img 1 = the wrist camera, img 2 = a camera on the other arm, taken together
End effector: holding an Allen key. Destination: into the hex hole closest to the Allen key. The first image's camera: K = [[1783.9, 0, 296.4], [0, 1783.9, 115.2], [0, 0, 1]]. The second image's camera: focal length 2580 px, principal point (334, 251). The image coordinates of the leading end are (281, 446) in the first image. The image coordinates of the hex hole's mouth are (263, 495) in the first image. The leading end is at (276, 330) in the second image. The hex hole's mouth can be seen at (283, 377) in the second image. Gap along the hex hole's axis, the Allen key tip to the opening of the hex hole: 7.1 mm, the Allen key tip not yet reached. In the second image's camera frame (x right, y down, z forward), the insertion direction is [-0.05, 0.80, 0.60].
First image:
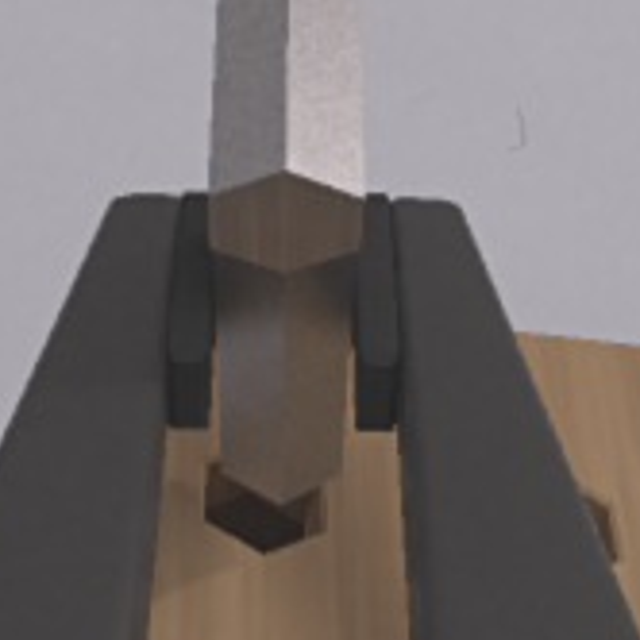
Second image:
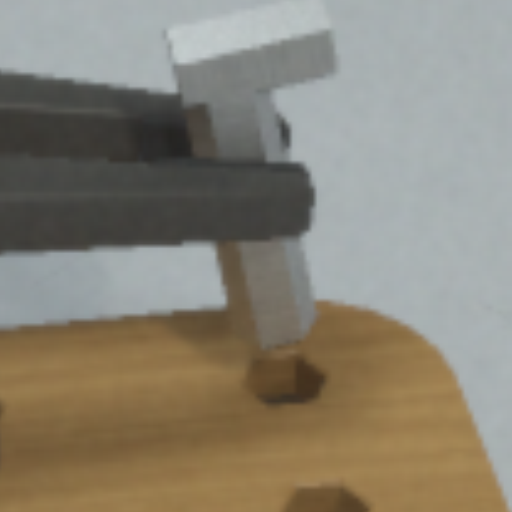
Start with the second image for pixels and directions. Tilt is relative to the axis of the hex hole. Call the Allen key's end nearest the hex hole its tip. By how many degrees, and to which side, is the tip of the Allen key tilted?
12.7° to the right

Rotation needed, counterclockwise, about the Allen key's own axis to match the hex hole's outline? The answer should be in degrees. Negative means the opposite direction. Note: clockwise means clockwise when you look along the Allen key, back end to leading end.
0.7

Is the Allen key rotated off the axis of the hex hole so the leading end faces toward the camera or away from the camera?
Toward

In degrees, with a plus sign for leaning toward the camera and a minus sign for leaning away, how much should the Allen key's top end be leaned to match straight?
+7.6°
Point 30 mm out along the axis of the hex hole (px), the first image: (346, 206)
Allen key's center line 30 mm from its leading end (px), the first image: (285, 198)
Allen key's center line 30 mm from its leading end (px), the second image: (227, 96)
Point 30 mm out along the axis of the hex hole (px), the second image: (293, 164)
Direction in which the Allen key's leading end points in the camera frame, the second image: [0.17, 0.86, 0.48]
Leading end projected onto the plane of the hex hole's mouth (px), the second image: (274, 378)
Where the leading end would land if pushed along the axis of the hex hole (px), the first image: (264, 507)
